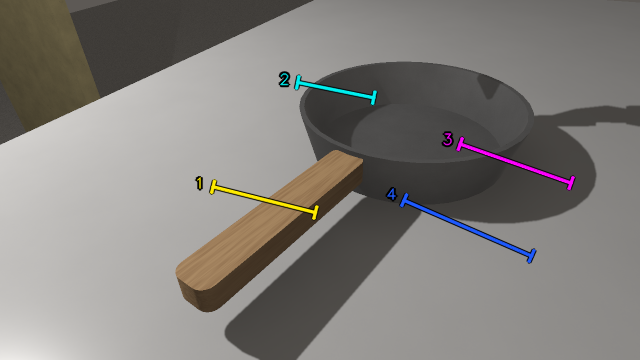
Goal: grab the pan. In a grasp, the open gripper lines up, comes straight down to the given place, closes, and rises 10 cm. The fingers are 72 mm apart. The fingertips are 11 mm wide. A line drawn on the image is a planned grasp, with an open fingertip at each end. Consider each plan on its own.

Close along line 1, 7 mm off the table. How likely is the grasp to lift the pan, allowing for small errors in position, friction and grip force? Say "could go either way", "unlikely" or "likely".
unlikely

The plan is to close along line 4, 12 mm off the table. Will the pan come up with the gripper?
No.
